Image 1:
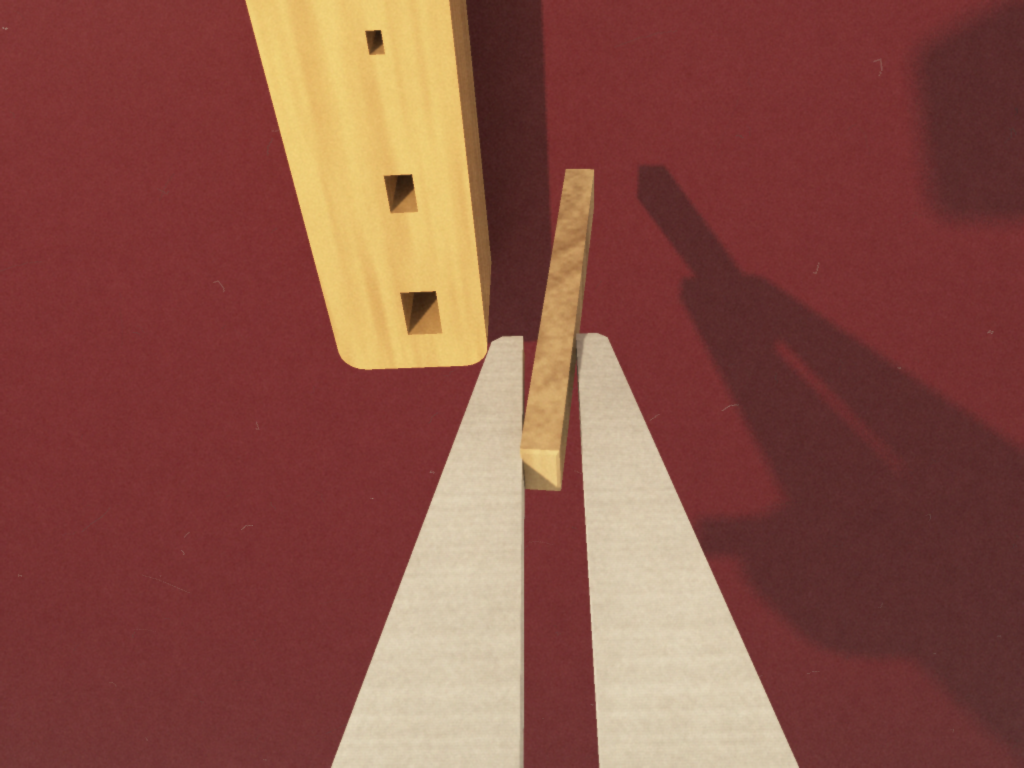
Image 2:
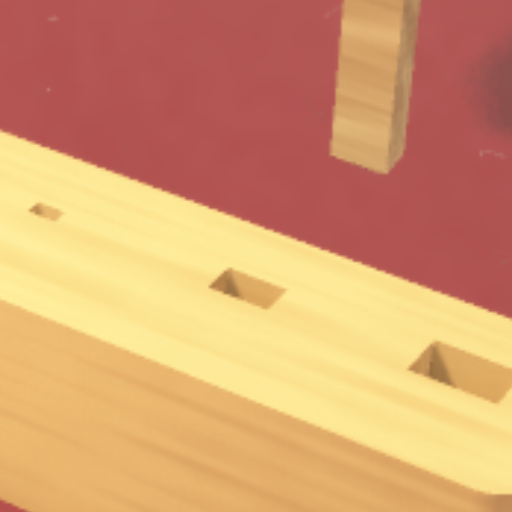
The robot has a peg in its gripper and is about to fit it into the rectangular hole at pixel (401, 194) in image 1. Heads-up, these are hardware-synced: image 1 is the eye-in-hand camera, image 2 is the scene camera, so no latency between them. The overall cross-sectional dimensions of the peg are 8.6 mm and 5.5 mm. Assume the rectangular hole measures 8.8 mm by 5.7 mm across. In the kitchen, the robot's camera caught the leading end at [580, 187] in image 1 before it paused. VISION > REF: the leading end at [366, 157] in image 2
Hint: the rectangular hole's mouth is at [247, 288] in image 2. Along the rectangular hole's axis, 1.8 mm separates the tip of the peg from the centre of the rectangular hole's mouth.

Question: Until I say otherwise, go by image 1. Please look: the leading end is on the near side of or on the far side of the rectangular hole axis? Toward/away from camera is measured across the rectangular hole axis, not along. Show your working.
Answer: Image 1: leading end at [580, 187], rectangular hole at [401, 194]
Image 2: leading end at [366, 157], rectangular hole at [247, 288]
Let g be the gap along the axis, d the offset away from image 1's camera, and s the offset to the right in image 1
s ≈ 35.7 mm
In image 1 it looks -8.8 mm out along the axis: 0.54 g + 0.83 d - 0.15 s = -8.8
In image 2 it looks 20.2 mm out along the axis: 0.83 g - 0.3 d + 0.48 s = 20.2
Solving: g = 1.8 mm, d = -5.3 mm
Answer: Near side
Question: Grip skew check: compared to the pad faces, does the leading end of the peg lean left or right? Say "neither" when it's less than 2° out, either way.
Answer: Right
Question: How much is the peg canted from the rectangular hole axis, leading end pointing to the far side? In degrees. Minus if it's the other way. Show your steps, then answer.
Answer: If it were straight, the peg would be seen about 32° from end-on
It's seen about 32° from end-on
Its back end leans 32 - 32 = 0°
Answer: 0
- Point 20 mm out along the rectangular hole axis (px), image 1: [390, 252]
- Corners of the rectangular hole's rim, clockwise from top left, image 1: [383, 175], [412, 174], [418, 212], [390, 213]
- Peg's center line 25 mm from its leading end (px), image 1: [569, 262]
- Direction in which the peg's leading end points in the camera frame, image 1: [0.13, -0.70, 0.71]
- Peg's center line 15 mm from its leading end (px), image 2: [375, 69]
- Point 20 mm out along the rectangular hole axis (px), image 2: [263, 158]
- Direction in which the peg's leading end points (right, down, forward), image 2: [0.04, 0.73, 0.68]
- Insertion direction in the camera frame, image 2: [-0.02, 0.79, 0.61]
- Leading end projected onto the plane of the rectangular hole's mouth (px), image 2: [365, 167]
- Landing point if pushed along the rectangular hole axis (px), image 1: [579, 182]
